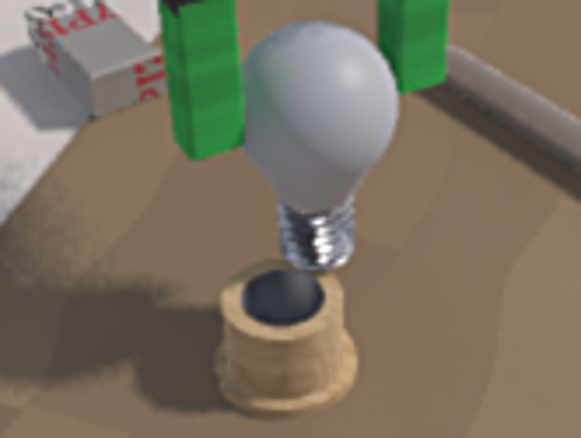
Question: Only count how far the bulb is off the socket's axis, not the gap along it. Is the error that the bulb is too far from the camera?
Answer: Yes
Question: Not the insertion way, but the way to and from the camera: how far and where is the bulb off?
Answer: 9.5 mm too far from the camera
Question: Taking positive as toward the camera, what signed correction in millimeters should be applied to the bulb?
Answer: +9.5 mm
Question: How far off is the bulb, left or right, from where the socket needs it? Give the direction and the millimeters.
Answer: 5.7 mm right
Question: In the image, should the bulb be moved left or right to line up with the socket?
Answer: Left
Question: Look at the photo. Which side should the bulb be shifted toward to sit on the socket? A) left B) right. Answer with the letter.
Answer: A
